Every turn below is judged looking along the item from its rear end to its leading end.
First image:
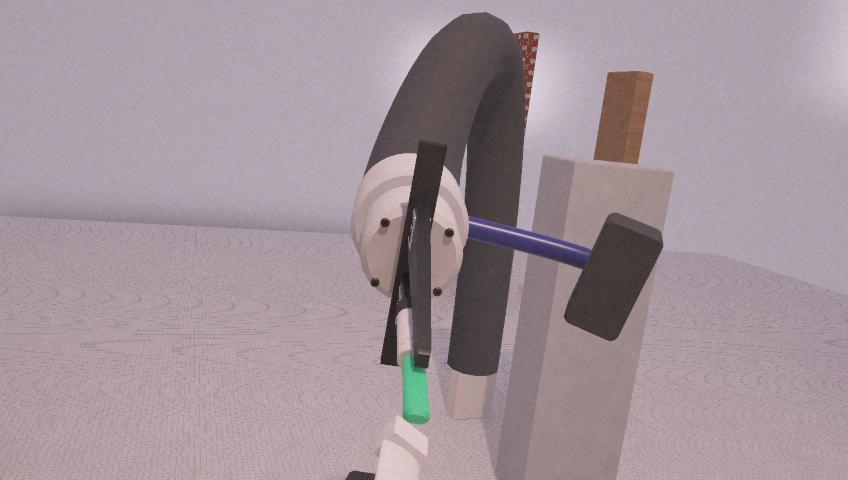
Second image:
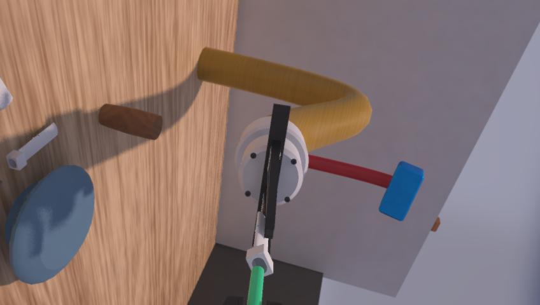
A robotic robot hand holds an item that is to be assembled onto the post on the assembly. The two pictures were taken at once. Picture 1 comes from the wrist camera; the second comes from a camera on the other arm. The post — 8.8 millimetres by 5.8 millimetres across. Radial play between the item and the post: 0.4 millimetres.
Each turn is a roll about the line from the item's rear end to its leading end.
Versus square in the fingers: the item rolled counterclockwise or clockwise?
clockwise
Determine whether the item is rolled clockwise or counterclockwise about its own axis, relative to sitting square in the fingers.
clockwise
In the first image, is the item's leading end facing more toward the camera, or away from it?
away
